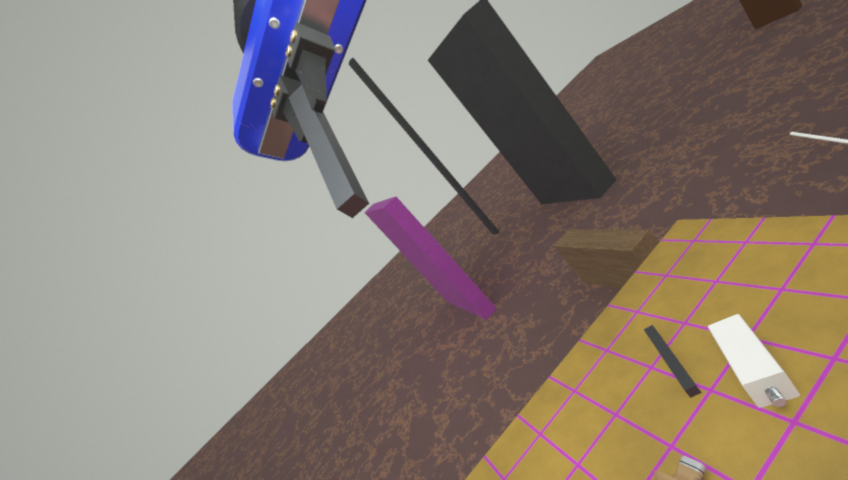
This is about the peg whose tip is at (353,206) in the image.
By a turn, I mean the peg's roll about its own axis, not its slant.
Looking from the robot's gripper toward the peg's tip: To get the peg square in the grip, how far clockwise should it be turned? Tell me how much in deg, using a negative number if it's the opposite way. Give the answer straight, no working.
26

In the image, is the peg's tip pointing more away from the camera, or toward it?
Toward
